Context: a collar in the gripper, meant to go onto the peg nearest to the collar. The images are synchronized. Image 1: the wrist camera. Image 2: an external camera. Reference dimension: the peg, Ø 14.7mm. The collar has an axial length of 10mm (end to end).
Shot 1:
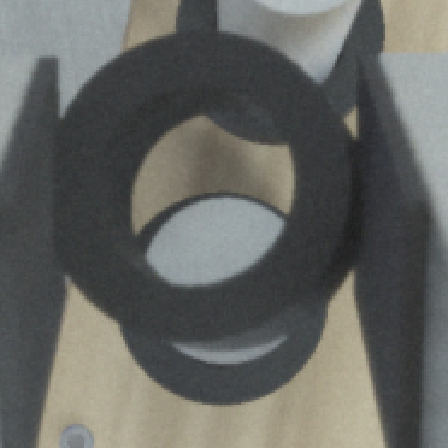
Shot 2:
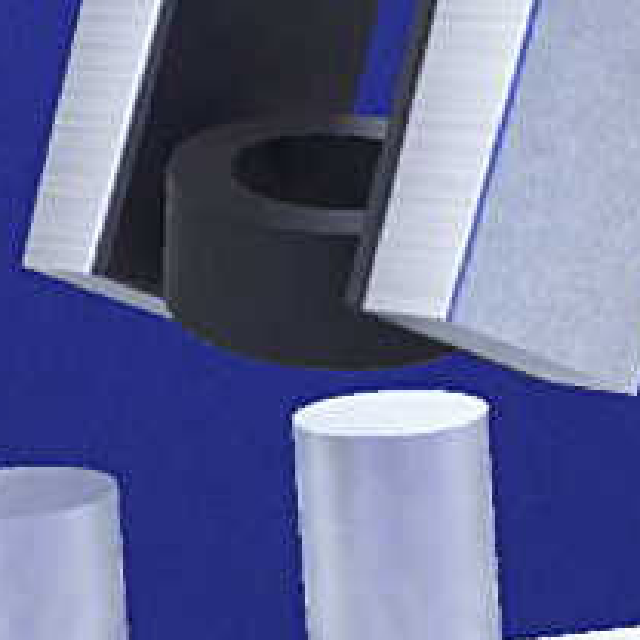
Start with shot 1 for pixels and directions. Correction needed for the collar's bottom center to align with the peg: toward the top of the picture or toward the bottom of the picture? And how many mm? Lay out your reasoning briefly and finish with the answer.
Bottom at (222, 204), peg at (225, 280)
Gap along the axis ≈ 9.4 mm
Pushed straight on, it lands at (222, 213)
Its miss has a component of 66.7 px toward the top of the picture
Scale that way ≈ 11.25 px/mm
Offset = 66.7 / 11.25 = 5.9 mm
Answer: Down, 5.9 mm

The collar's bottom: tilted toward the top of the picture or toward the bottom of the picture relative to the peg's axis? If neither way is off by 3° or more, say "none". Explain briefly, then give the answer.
Bottom at (222, 204)
10 mm back along its center line: (195, 184)
If it were straight, that would be at (223, 193)
The difference has a component of 8.5 px toward the top of the picture
At about 12.78 px/mm, that's 8.5 / 12.78 = 0.7 mm
Its tail end leans asin(0.7 / 10) = 4° that way, so its bottom points toward the bottom of the picture
Answer: Down

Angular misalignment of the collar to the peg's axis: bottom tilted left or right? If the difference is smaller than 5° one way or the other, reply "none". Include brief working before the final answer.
Bottom at (222, 204)
10 mm back along its center line: (195, 184)
If it were straight, that would be at (223, 193)
The difference has a component of 28.5 px left
At about 12.84 px/mm, that's 28.5 / 12.84 = 2.2 mm
Its tail end leans asin(2.2 / 10) = 13° that way, so its bottom points right
Answer: Right
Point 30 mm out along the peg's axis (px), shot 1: (229, 261)
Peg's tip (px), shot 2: (390, 412)
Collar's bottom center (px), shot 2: (329, 303)
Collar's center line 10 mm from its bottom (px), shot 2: (336, 176)
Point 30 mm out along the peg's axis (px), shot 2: (365, 17)
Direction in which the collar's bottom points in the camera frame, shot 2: [-0.05, 0.96, 0.27]
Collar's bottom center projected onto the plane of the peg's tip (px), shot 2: (337, 429)
